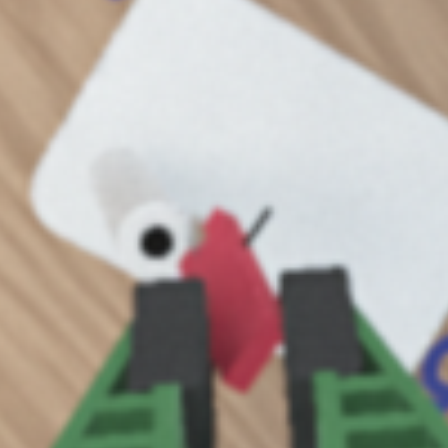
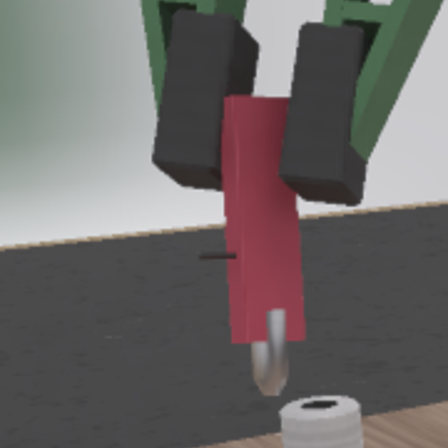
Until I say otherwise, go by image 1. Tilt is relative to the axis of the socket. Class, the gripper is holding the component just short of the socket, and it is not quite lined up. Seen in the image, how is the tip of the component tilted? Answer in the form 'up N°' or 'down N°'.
up 13°

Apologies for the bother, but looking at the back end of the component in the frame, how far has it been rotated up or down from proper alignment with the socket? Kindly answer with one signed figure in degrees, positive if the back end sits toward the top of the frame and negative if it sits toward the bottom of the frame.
-13°

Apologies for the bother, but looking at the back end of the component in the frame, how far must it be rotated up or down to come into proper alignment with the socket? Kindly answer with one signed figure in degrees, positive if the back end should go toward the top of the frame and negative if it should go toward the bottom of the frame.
+13°

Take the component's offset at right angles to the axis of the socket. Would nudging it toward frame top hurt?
Yes

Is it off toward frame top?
Yes

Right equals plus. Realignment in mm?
-4.0 mm

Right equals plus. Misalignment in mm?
4.0 mm

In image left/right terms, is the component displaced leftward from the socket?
No

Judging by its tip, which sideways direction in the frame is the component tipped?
Left

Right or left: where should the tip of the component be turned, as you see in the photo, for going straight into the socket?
right
